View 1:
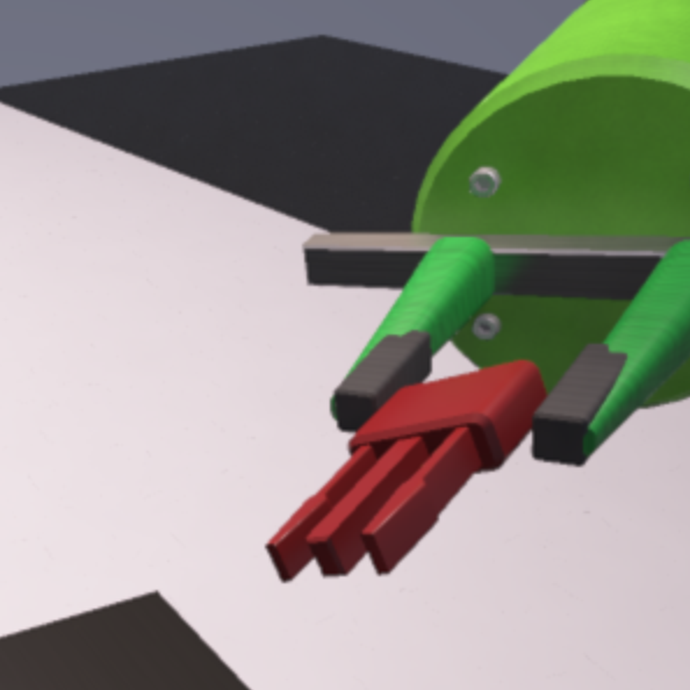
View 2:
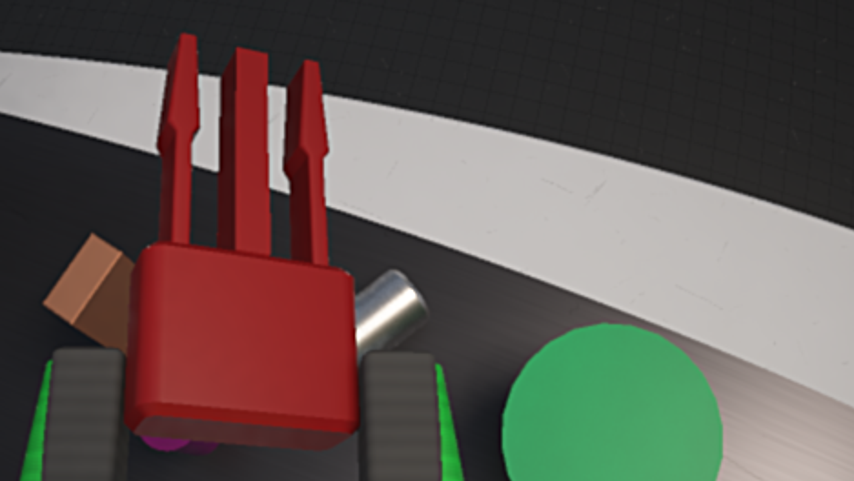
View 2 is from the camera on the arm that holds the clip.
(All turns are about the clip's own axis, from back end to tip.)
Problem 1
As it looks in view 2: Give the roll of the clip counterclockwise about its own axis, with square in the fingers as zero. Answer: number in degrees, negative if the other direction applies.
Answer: -20
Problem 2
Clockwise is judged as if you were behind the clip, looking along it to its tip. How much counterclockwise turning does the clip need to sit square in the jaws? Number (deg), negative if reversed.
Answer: 20
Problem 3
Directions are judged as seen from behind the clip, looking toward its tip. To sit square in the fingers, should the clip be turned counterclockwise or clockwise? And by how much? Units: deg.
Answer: 20° counterclockwise
